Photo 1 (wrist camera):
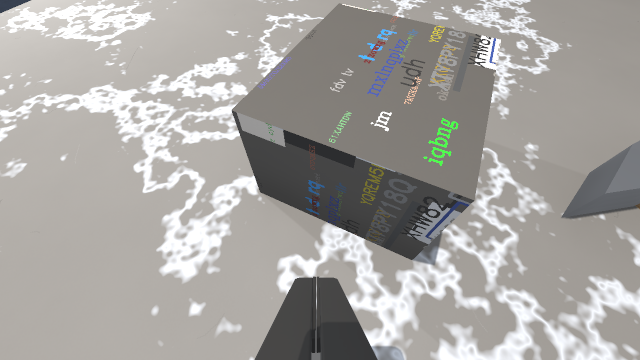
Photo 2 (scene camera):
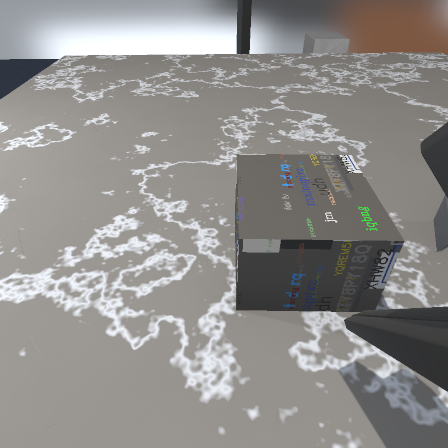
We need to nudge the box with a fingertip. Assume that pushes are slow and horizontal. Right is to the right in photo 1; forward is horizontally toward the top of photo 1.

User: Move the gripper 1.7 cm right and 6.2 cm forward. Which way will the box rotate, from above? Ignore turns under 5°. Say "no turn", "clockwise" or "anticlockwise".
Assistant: no turn

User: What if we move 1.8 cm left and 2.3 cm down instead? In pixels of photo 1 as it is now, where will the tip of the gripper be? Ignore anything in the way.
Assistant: (270, 295)

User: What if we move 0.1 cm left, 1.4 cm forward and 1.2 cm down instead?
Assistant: (315, 252)

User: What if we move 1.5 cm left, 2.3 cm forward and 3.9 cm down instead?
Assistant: (287, 252)

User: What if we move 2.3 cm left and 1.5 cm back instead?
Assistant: (236, 337)
